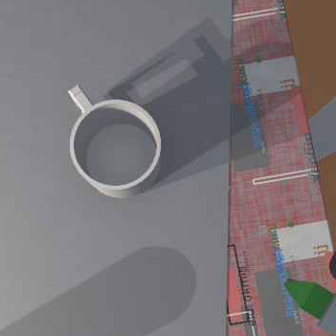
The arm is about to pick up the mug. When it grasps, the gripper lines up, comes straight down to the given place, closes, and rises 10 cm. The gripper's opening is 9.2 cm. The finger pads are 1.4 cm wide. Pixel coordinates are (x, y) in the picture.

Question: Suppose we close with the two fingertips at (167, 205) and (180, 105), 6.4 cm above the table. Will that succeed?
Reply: No
